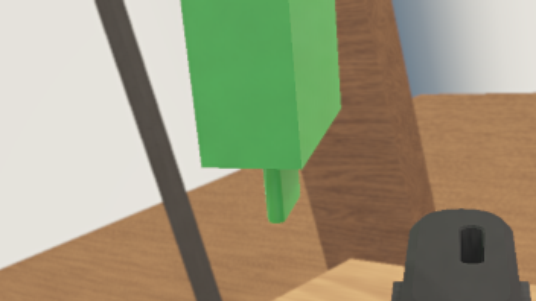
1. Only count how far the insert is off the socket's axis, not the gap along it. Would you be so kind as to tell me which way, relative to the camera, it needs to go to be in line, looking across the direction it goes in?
Toward the camera

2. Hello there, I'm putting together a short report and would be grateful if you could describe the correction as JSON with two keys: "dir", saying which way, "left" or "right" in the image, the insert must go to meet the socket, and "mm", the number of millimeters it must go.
{"dir": "right", "mm": 26}

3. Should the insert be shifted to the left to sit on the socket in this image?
No
